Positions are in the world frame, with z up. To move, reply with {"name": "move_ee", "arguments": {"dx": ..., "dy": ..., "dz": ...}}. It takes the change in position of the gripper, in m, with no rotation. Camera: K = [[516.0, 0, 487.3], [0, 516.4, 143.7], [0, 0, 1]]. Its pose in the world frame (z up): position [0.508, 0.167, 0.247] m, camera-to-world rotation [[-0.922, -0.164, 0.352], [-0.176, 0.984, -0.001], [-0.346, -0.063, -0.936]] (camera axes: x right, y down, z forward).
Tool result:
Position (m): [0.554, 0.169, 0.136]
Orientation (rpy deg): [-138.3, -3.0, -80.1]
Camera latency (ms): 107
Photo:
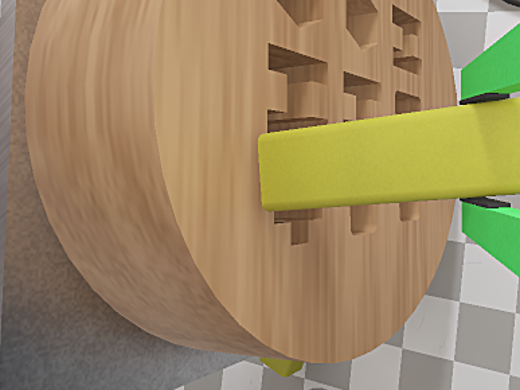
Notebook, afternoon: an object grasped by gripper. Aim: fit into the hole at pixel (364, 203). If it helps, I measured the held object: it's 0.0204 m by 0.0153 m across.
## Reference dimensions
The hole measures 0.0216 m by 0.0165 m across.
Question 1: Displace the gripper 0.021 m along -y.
{"name": "move_ee", "arguments": {"dx": 0.000, "dy": -0.021, "dz": 0.000}}
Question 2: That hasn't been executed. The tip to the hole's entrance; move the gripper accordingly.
{"name": "move_ee", "arguments": {"dx": 0.001, "dy": 0.011, "dz": -0.044}}
